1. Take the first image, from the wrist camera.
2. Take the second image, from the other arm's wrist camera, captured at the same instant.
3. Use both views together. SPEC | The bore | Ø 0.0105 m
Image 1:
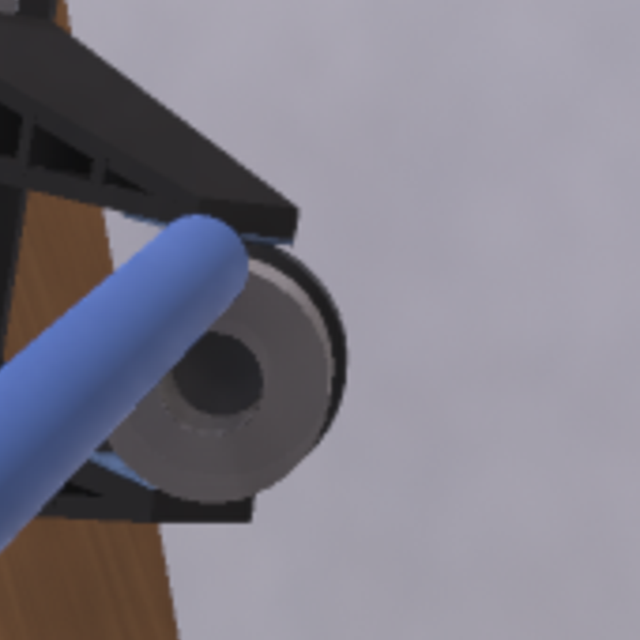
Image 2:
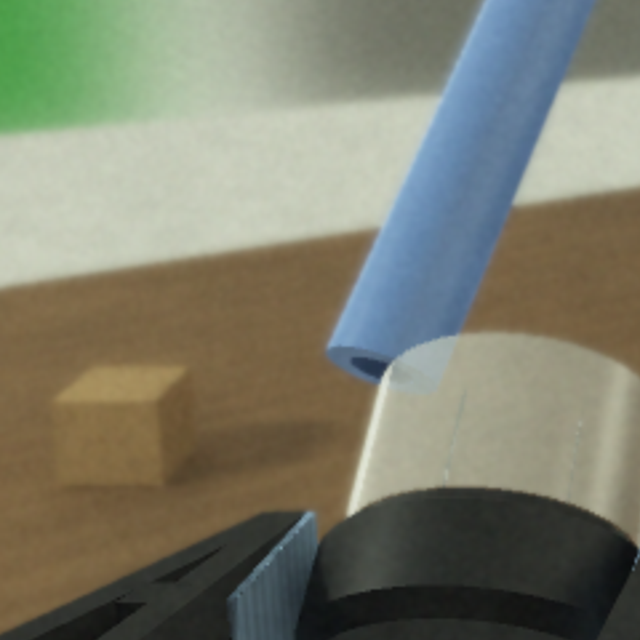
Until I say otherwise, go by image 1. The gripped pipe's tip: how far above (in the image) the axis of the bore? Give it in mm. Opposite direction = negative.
12.4

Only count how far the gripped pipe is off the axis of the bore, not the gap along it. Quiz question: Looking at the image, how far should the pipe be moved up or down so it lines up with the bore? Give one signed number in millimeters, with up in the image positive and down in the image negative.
-12.4 mm

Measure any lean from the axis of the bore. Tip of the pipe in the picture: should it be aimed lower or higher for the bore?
lower

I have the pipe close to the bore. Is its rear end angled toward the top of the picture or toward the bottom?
Bottom
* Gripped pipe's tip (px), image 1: (200,263)
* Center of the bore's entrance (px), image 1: (211,383)
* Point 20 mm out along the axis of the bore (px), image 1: (194,413)
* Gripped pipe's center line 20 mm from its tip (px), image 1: (139,322)
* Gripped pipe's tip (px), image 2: (381,370)
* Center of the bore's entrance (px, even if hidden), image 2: (522,407)
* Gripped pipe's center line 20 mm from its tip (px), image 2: (465,176)
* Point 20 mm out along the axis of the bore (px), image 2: (556,225)
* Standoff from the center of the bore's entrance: 2.0 mm
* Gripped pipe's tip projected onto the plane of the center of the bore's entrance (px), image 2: (376,391)
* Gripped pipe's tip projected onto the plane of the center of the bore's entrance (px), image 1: (202,261)
